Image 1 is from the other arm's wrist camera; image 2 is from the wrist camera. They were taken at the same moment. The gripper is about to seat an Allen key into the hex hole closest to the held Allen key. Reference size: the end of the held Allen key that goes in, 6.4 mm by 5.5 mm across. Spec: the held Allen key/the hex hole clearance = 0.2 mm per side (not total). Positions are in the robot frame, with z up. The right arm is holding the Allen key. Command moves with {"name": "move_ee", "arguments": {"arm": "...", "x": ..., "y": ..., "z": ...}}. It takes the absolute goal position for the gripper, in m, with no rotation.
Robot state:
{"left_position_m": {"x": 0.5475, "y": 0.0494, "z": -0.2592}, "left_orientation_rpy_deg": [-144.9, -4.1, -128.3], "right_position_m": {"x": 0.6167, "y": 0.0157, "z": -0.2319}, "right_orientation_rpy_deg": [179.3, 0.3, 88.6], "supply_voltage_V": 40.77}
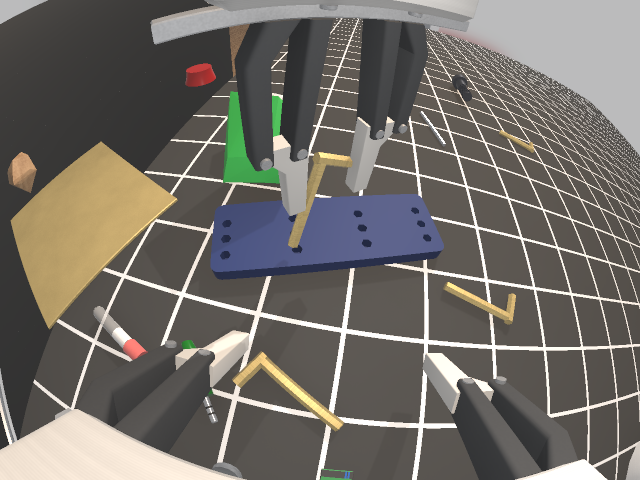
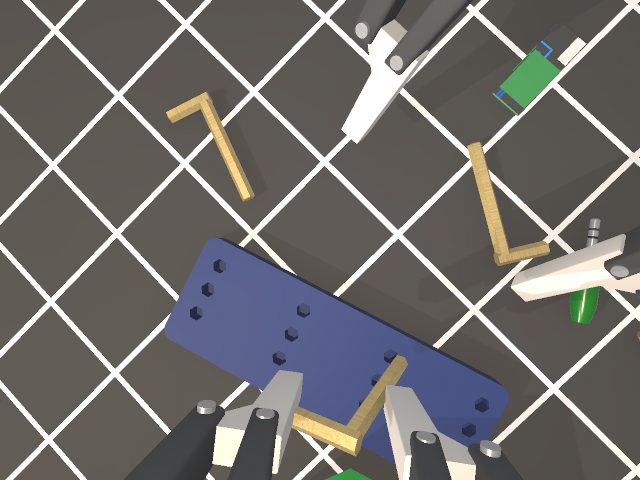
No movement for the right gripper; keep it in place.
{"name": "move_ee", "arguments": {"arm": "right", "x": 0.6167, "y": 0.0157, "z": -0.2319}}
